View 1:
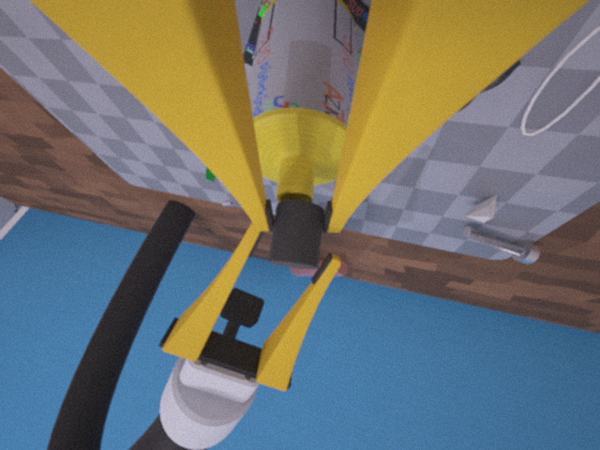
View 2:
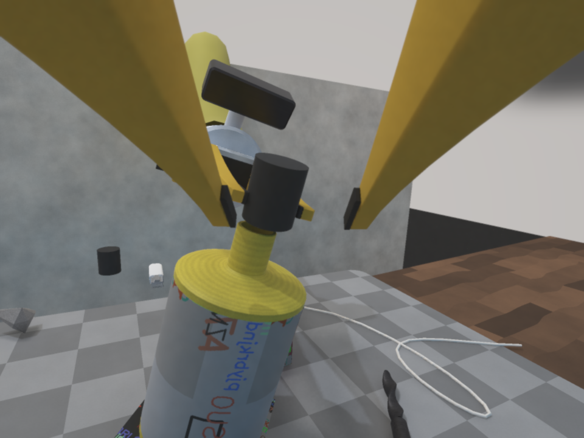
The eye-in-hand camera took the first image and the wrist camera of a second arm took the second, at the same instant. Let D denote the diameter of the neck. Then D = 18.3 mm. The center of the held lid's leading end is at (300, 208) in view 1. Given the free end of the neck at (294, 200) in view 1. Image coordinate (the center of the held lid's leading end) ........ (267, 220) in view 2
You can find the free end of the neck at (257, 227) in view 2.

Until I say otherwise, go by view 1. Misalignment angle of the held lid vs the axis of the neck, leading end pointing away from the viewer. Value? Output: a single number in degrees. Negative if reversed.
-6
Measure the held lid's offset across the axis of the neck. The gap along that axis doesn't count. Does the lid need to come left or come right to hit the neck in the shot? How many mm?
Left, 4 mm
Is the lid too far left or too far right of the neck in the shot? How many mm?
Right, 4 mm
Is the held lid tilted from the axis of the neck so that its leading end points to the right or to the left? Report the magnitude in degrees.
right, 3°
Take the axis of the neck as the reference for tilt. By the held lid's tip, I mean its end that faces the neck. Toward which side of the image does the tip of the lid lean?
Right
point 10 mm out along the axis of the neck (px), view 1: (292, 218)
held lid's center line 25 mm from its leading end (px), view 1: (293, 259)
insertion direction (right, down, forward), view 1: [0.07, -0.94, 0.35]
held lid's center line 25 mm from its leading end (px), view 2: (280, 167)
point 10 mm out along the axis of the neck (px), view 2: (263, 207)
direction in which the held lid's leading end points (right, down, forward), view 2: [-0.25, 0.90, 0.34]
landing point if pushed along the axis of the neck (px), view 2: (264, 229)
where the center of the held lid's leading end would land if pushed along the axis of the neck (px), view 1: (301, 200)
